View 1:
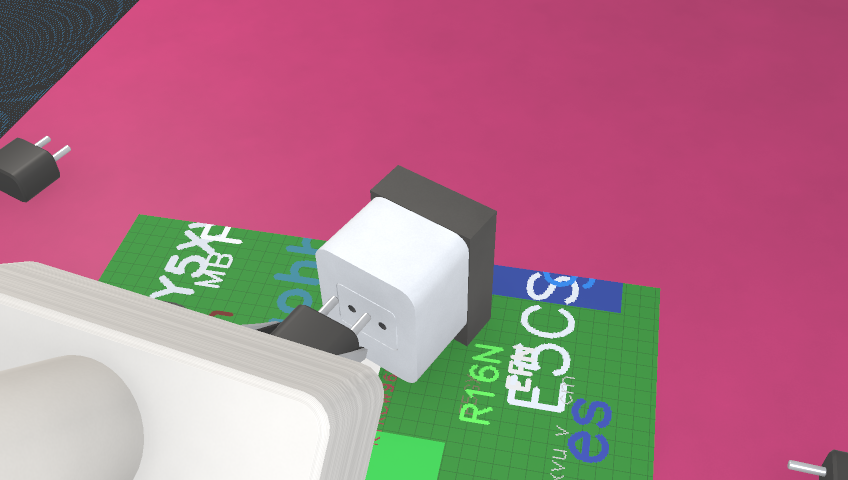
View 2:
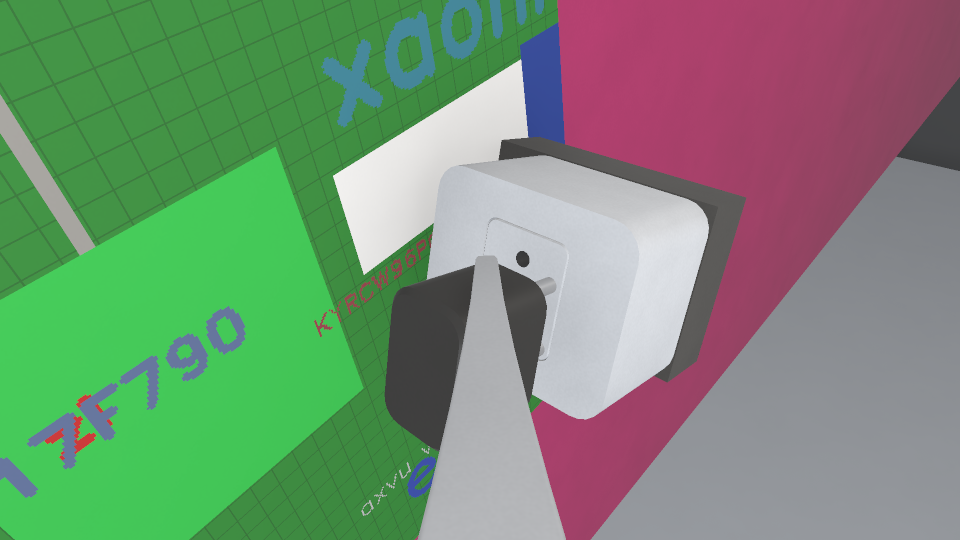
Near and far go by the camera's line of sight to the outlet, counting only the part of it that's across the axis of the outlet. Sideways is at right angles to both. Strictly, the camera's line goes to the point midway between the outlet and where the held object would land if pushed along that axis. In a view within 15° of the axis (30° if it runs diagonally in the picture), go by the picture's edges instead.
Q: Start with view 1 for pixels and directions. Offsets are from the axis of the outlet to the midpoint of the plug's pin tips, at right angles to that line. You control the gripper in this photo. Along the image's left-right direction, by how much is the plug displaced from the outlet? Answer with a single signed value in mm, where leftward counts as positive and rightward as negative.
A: +8.7 mm
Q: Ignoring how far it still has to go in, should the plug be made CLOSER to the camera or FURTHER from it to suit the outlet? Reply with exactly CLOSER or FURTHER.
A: FURTHER
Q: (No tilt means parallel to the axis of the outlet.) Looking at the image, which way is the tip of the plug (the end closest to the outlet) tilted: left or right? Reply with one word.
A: left
